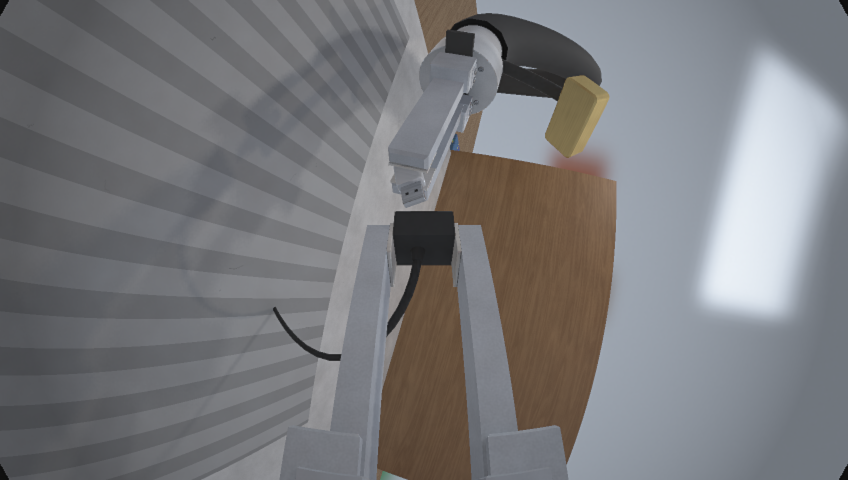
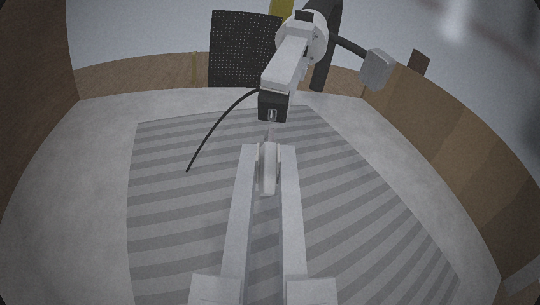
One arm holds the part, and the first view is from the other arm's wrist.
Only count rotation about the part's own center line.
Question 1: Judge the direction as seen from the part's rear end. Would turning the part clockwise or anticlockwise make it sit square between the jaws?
anticlockwise
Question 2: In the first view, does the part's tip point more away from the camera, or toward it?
toward
